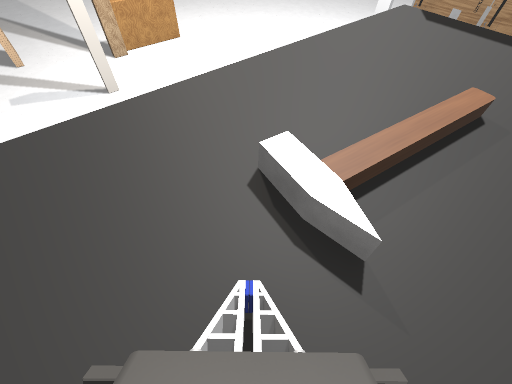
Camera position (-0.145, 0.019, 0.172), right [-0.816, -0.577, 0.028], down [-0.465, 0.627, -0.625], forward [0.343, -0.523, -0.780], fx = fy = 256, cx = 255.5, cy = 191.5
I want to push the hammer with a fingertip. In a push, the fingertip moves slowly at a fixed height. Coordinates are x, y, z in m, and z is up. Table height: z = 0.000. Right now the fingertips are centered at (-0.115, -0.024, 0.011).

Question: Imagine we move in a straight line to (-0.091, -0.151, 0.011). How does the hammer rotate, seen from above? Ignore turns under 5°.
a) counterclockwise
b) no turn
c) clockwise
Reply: c

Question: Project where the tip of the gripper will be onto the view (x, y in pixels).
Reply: (310, 157)

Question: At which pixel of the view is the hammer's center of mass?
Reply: (321, 176)

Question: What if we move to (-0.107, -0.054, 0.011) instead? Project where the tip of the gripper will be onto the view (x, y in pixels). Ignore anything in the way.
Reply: (266, 245)

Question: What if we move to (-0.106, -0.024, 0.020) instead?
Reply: (236, 274)
